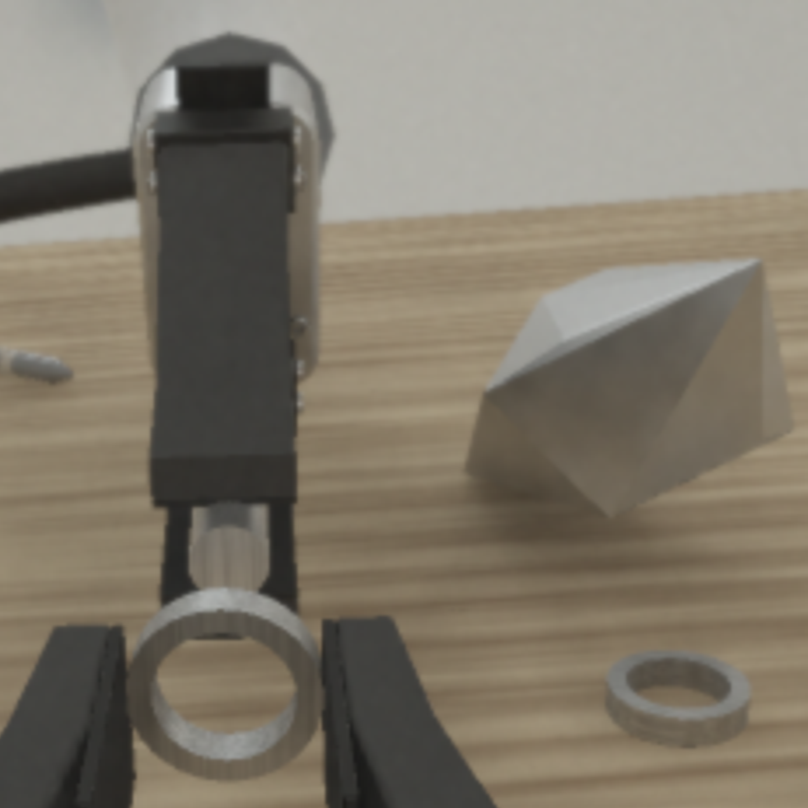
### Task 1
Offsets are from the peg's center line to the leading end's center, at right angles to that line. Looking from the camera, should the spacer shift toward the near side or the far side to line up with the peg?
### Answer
Near side

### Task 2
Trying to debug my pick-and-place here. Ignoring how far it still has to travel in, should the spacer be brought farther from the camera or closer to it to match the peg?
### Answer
Closer

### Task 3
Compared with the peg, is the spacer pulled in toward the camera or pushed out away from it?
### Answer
Pushed out
